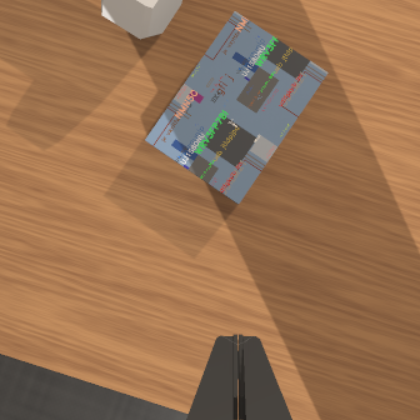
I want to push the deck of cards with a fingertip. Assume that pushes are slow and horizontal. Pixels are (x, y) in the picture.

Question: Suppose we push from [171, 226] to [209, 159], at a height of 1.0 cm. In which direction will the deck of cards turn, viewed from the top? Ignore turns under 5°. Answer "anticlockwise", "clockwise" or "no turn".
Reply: no turn

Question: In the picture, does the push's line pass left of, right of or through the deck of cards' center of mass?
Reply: Through it

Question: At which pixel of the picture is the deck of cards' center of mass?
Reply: [236, 109]

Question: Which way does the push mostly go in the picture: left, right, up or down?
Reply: up
